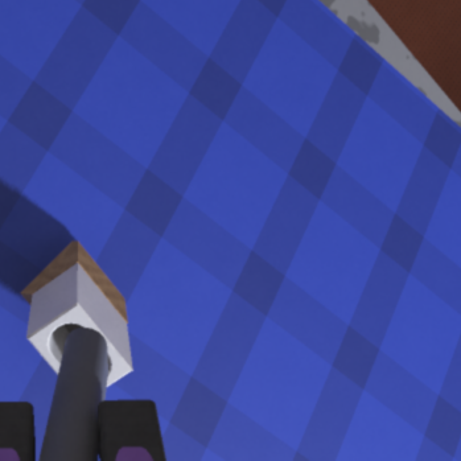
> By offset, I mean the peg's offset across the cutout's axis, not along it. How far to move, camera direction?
4.4 mm away from the camera.
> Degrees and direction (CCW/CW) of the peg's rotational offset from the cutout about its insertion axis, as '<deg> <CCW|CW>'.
36 CW
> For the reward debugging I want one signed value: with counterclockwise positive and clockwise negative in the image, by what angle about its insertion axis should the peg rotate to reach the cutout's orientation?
36°
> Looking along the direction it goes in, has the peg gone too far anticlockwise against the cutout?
No
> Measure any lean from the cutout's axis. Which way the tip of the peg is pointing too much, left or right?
It points too much to the right.
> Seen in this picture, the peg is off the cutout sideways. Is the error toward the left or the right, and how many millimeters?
Toward the right, 1.4 mm
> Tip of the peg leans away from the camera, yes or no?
No
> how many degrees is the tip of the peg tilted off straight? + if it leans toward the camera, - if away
+3°
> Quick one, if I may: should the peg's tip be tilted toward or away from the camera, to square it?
Away
